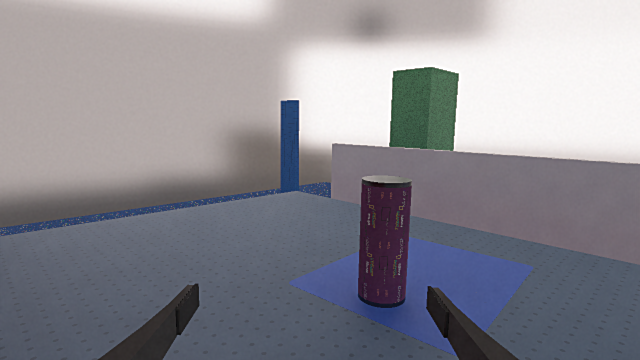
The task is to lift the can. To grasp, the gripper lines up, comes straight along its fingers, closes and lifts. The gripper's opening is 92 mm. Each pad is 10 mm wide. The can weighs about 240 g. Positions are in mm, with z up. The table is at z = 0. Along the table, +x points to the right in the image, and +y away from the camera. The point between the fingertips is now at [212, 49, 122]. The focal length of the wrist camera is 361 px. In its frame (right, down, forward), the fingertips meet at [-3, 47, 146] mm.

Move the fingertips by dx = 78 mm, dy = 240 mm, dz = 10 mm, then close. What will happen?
It's held firmly, and lifts cleanly.
